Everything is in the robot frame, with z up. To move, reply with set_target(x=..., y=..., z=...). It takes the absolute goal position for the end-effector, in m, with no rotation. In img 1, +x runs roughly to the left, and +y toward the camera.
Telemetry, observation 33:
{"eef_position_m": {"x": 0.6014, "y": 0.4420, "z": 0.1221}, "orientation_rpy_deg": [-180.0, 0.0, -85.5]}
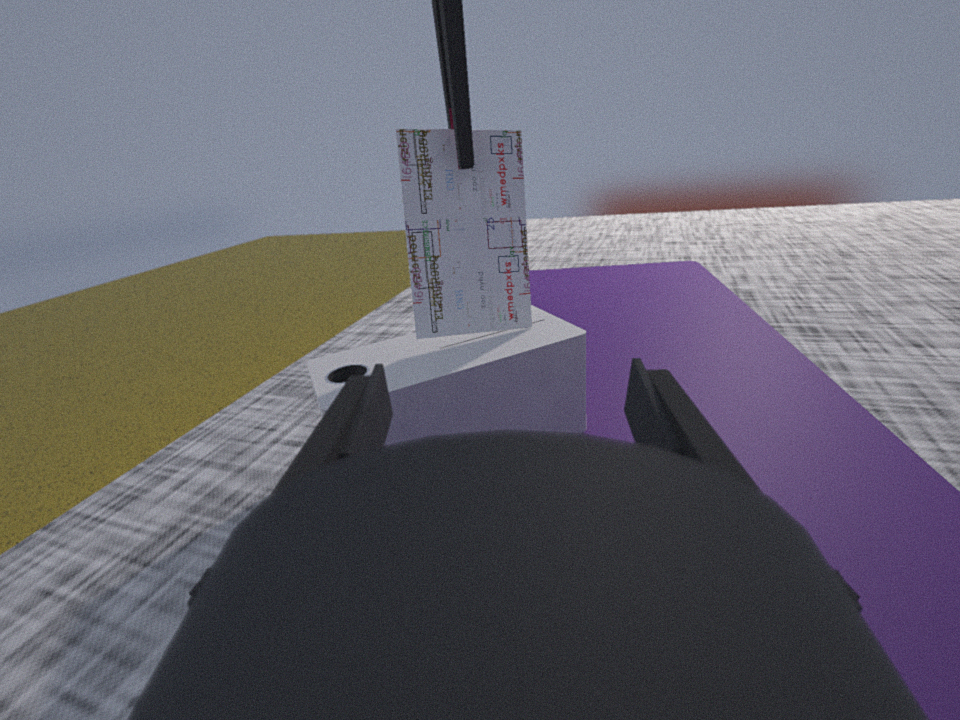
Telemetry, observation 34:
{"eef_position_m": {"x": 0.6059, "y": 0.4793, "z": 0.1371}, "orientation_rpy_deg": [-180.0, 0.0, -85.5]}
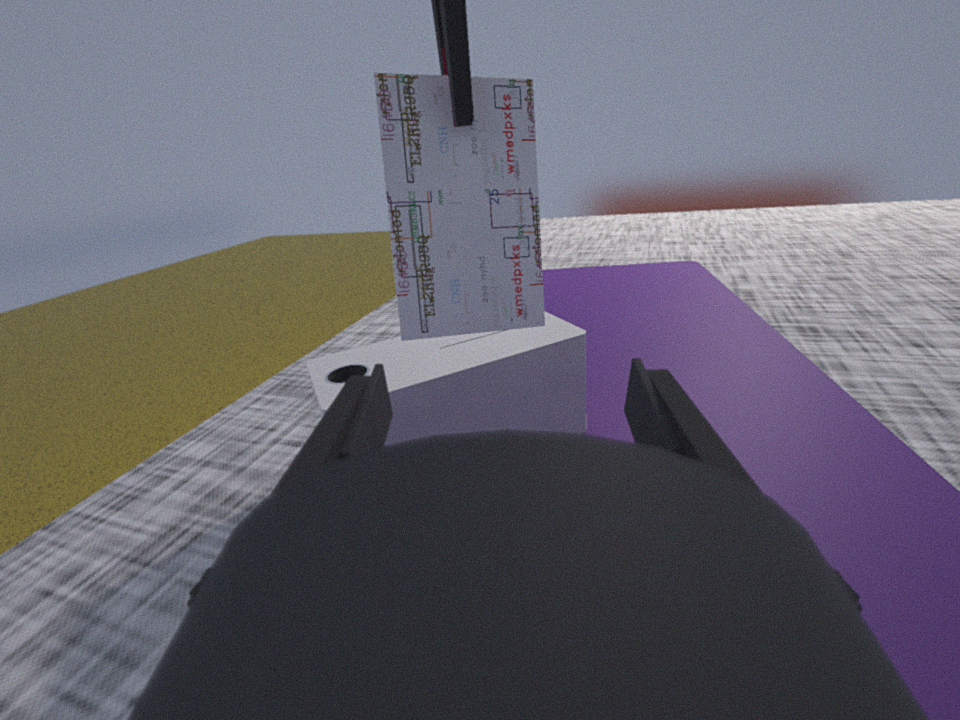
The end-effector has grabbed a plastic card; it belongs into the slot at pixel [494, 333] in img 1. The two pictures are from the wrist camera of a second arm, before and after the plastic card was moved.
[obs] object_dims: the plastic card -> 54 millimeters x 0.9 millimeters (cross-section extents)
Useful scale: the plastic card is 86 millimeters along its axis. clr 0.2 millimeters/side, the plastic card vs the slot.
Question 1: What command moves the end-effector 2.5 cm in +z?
set_target(x=0.6059, y=0.4793, z=0.1621)
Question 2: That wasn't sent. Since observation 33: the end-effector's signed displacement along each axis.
{"x": 0.0045, "y": 0.0373, "z": 0.0150}
